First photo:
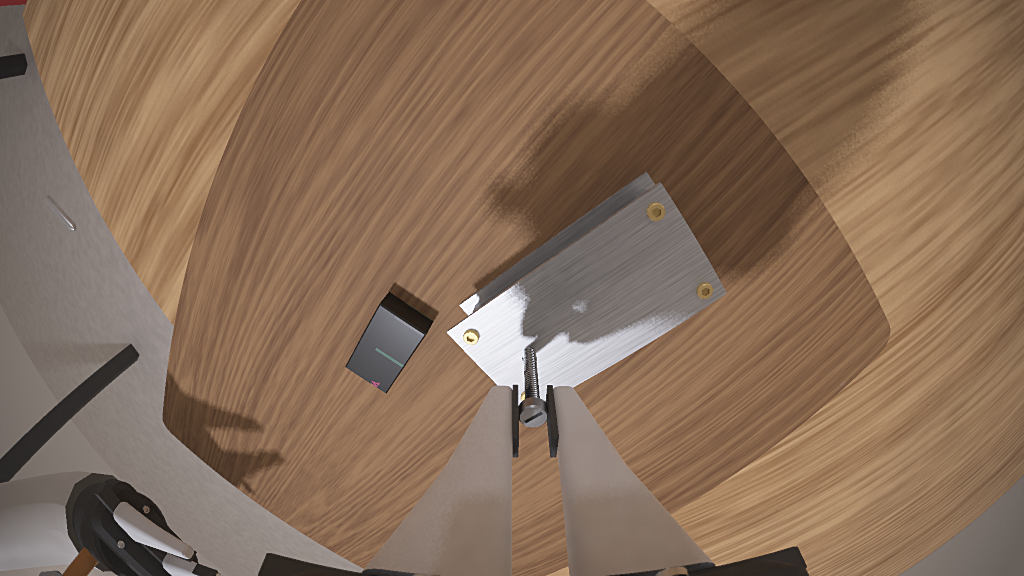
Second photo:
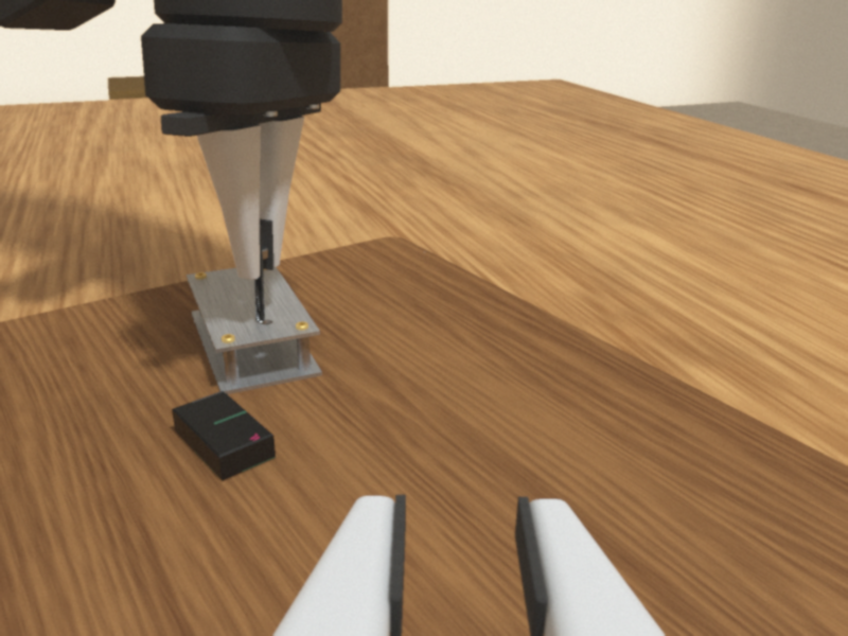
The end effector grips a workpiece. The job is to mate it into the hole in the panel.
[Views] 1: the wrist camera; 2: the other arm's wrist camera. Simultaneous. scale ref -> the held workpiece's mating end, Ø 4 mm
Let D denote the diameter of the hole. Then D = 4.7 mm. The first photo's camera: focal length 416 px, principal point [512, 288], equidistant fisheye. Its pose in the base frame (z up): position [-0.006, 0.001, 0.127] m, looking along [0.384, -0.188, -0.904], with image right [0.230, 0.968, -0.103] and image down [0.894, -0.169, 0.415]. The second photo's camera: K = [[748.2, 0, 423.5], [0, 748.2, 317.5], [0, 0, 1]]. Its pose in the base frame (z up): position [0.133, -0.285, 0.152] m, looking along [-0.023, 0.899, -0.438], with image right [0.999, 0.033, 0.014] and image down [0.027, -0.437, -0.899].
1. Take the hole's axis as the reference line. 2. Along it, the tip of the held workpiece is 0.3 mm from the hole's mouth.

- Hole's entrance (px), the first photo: [529, 358]
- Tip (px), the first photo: [529, 351]
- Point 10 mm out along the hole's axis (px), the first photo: [527, 378]
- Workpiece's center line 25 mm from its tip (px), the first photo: [532, 405]
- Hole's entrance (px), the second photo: [266, 322]
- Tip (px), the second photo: [260, 320]
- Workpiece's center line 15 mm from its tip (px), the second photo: [259, 284]
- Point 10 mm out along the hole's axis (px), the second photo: [264, 299]
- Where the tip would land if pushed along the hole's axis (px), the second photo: [260, 321]
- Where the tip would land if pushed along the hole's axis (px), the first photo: [529, 351]

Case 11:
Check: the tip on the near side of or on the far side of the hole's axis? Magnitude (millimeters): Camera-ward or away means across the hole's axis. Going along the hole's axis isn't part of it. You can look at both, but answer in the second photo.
Far side, 1.3 mm

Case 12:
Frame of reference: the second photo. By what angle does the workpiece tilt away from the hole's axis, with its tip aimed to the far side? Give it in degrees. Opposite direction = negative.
-5

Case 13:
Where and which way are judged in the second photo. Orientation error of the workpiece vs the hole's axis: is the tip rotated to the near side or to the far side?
Near side

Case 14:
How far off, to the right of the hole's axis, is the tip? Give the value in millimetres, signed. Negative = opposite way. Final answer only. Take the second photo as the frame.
-2.5
